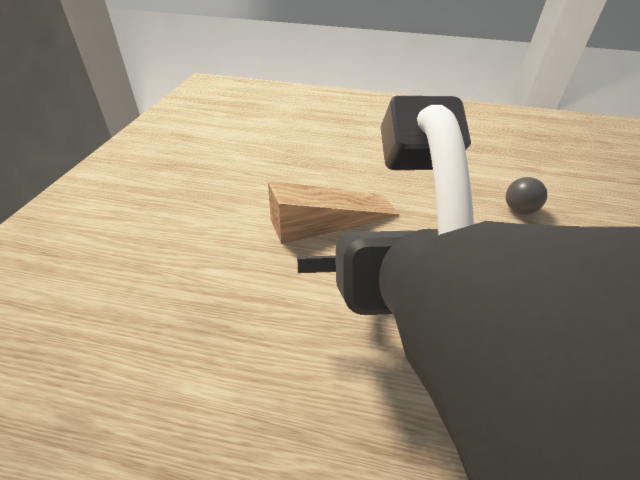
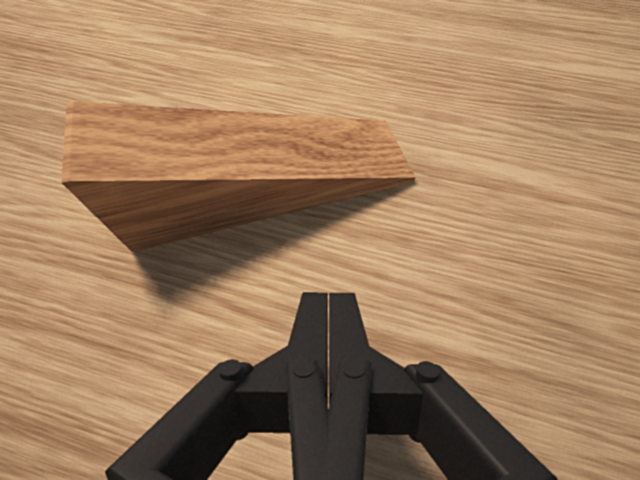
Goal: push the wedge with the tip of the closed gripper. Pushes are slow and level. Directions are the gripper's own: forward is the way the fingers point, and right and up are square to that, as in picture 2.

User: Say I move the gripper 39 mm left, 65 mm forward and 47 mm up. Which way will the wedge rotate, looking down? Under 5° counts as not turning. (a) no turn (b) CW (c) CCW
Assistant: c
